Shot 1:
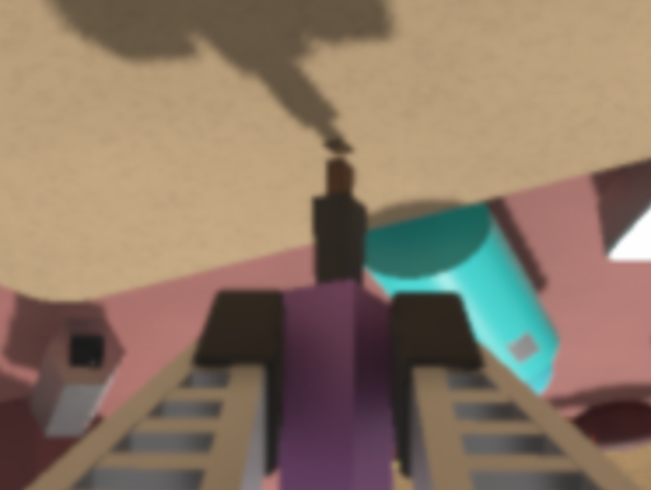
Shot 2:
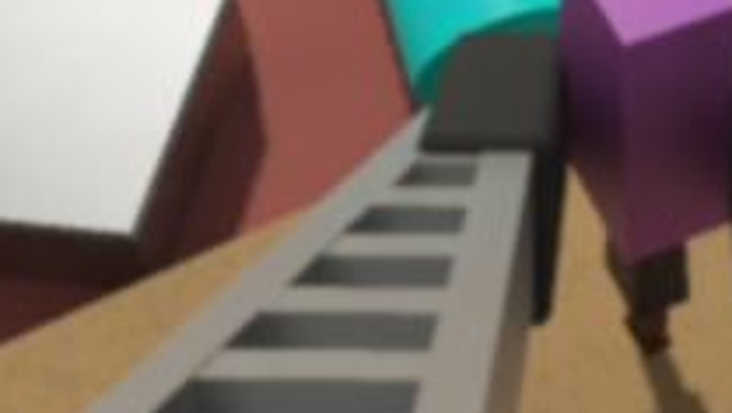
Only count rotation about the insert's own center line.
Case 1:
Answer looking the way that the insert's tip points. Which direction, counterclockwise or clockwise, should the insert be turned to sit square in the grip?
clockwise
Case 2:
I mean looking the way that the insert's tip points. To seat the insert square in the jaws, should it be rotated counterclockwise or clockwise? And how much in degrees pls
clockwise, 25 degrees
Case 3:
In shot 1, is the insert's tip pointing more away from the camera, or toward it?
away
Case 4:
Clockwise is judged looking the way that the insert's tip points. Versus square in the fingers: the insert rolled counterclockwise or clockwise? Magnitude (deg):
counterclockwise, 25 degrees
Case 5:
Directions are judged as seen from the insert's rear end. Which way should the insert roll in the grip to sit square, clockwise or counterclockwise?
clockwise
